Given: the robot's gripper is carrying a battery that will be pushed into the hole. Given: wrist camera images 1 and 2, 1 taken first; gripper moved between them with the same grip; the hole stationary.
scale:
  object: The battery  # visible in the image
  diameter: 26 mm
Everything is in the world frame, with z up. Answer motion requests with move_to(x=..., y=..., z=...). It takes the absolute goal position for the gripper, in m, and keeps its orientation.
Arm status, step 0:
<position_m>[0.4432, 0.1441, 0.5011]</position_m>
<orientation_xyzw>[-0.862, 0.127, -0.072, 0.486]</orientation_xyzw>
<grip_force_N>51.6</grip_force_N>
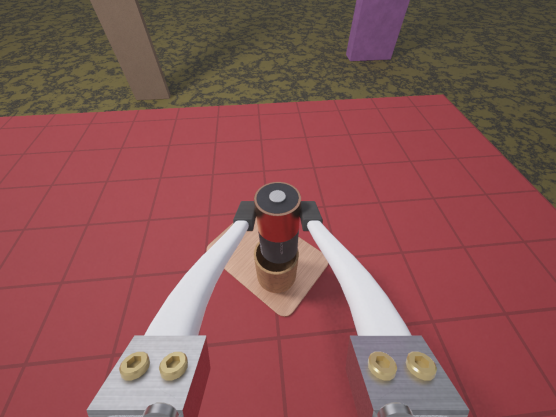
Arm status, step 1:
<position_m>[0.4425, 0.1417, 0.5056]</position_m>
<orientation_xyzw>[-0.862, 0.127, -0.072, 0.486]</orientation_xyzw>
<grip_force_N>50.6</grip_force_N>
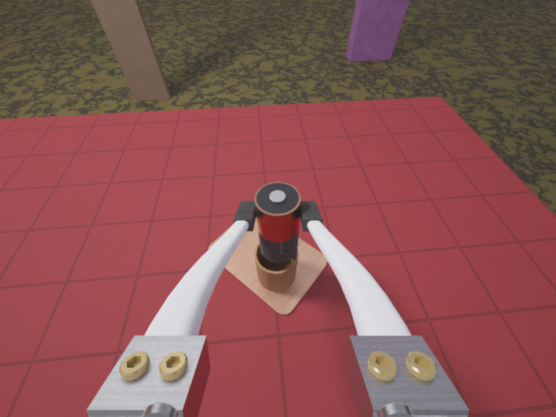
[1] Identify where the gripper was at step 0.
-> [0.4432, 0.1441, 0.5011]

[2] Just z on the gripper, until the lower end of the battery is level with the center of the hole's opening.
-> move_to(x=0.4425, y=0.1417, z=0.4991)

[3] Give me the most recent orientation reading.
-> [-0.862, 0.127, -0.072, 0.486]

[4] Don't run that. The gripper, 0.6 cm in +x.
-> move_to(x=0.4485, y=0.1417, z=0.5056)
